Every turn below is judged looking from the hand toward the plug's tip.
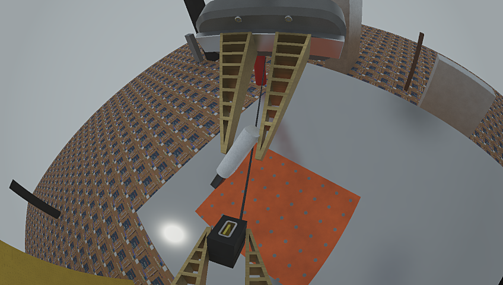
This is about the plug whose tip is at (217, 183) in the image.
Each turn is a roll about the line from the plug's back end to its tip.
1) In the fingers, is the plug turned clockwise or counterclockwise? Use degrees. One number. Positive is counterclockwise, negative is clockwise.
-4.0
